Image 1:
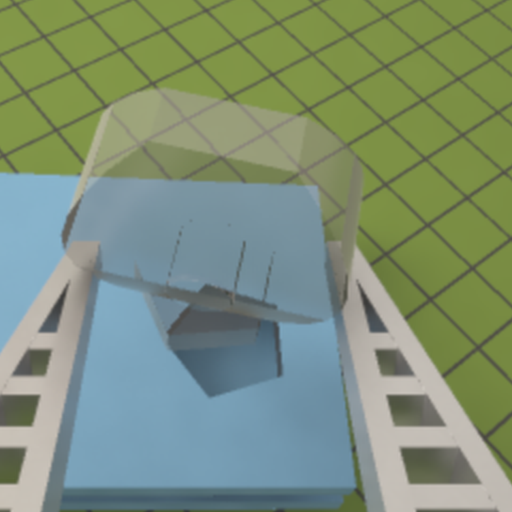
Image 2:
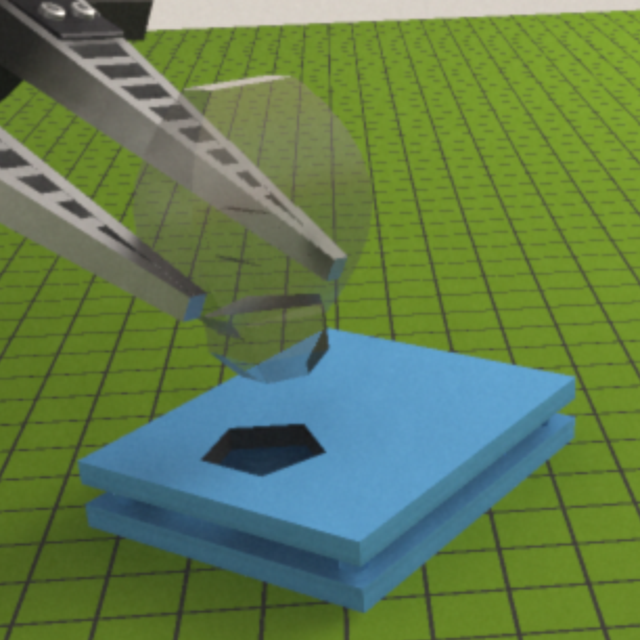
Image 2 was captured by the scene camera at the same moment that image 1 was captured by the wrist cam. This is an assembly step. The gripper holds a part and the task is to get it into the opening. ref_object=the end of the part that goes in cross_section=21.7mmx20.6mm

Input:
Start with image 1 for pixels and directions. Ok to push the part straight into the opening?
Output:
Not yet. Swing the part's back end 5° to the far side, pivoting on its tip. Twist it 13° counterclockwise, as seen from its back end. Shift the part 5 mm right and 1 mm to the far side. Then push it straight in.
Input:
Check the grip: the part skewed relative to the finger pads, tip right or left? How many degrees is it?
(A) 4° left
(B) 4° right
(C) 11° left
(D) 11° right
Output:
A
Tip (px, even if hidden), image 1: (202, 305)
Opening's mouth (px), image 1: (227, 338)
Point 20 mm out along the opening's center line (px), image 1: (243, 282)
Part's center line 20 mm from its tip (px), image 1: (211, 249)
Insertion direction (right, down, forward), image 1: [-0.11, 0.56, 0.82]
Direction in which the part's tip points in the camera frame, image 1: [-0.07, 0.50, 0.86]
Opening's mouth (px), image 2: (264, 447)
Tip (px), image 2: (277, 372)
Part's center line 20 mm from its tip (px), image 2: (263, 260)
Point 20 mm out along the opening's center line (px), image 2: (253, 341)
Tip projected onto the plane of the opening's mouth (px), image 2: (283, 435)
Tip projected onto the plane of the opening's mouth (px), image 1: (195, 338)
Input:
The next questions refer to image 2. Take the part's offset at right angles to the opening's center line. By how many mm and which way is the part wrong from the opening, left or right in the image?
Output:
4 mm right
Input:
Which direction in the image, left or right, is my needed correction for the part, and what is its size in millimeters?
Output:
Left, 4 mm
